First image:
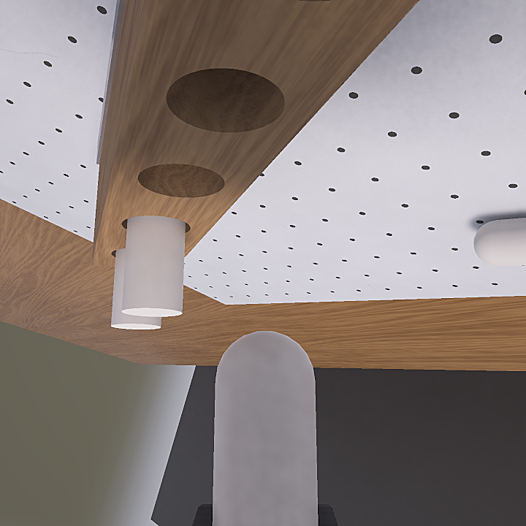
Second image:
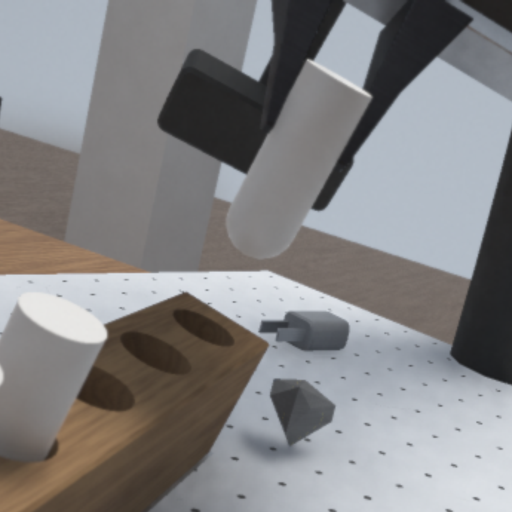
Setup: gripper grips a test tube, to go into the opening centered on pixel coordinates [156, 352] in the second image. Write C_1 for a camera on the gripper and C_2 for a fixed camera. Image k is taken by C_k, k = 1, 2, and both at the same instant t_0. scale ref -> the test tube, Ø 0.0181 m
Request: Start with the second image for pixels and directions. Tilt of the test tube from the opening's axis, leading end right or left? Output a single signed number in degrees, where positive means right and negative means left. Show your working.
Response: Leading end at (245, 252)
30 mm back along its center line: (301, 150)
If it were straight, that would be at (301, 150)
The difference has a component of 0.0 px left
At about 4.05 px/mm, that's 0.0 / 4.05 = 0.0 mm
Its tail end leans asin(0.0 / 30) = 0° that way
Answer: 0
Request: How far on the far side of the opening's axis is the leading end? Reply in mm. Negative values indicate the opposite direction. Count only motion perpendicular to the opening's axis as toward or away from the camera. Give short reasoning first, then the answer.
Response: The second image: leading end at (245, 252), opening at (156, 352)
The first image: leading end at (265, 331), opening at (226, 104)
Let g be the gap along the axis, d the offset away from the second image's camera, and s the offset to the right in the second image
s ≈ 8.5 mm
In the second image it looks 33.3 mm out along the axis: 0.93 g + 0.37 d - 0.01 s = 33.3
In the first image it looks 39.9 mm out along the axis: 0.86 g - 0.51 d + 0.02 s = 39.9
Solving: g = 40.0 mm, d = -10.4 mm
Answer: -10.4
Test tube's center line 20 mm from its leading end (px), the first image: (265, 445)
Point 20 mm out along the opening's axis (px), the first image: (224, 208)
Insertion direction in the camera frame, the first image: [0.00, -0.97, 0.22]
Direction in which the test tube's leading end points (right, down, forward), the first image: [0.00, -0.97, 0.22]
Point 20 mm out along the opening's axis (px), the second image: (188, 292)
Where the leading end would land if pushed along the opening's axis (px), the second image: (177, 379)
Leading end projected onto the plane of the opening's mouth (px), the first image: (265, 134)
